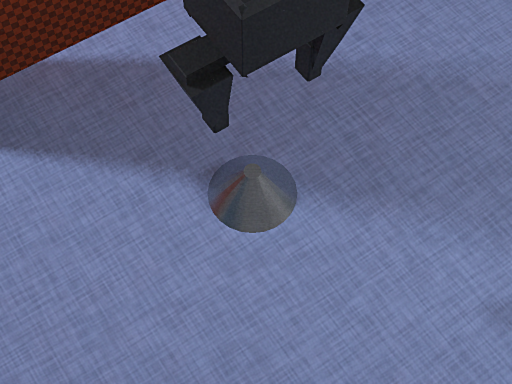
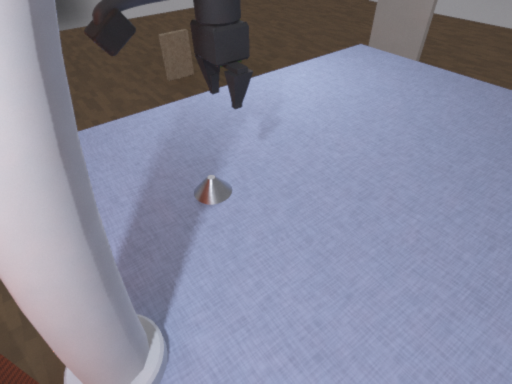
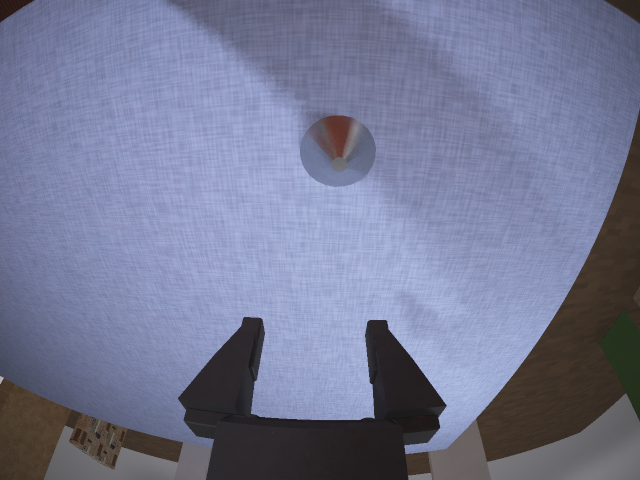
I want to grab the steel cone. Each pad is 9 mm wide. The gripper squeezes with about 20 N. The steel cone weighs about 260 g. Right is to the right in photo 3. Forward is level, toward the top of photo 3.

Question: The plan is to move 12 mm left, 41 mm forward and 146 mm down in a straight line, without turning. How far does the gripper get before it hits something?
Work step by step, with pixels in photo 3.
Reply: Path of the gripper's tip: [314, 327] to [304, 139]
Height above the table: 151 mm to 5 mm
After 128 mm, a finger hits the steel cone at [337, 162].
Answer: About 128 mm
